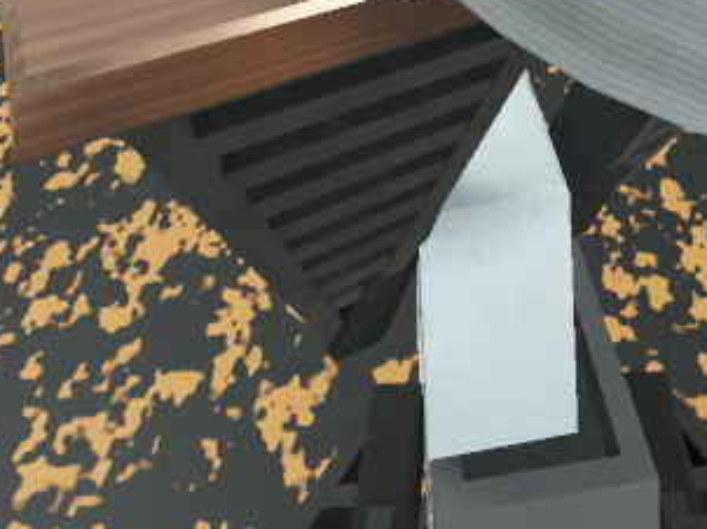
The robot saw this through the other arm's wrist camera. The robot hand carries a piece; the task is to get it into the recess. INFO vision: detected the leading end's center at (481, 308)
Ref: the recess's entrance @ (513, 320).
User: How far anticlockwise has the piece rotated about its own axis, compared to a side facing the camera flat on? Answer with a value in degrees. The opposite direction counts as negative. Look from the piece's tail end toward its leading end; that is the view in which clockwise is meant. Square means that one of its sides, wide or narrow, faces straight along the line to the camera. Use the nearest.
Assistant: 5

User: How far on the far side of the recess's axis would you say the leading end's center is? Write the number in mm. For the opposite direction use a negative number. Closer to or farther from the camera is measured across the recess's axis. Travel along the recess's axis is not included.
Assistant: -0.4

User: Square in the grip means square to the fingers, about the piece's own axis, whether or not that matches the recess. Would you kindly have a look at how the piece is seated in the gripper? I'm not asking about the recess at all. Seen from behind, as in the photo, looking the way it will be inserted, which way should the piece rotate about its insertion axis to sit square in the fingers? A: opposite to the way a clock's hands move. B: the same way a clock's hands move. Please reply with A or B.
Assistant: A
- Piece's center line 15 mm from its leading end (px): (476, 189)
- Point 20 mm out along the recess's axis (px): (510, 160)
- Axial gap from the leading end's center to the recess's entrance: 2.0 mm
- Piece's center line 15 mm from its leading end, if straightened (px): (479, 187)
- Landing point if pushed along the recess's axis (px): (481, 324)
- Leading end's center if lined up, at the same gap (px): (513, 304)
